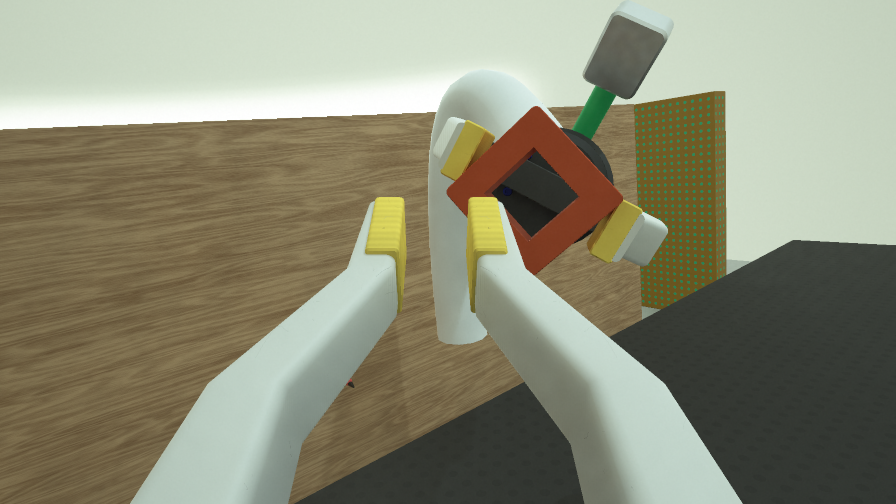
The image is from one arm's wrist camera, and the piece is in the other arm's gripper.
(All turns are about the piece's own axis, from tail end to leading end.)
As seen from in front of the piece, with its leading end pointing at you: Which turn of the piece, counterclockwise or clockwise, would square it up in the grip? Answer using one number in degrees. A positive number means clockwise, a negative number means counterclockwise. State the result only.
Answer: -19
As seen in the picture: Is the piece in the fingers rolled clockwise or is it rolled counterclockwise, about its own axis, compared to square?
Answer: Clockwise
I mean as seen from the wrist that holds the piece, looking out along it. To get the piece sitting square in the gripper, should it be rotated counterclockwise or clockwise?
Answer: Clockwise
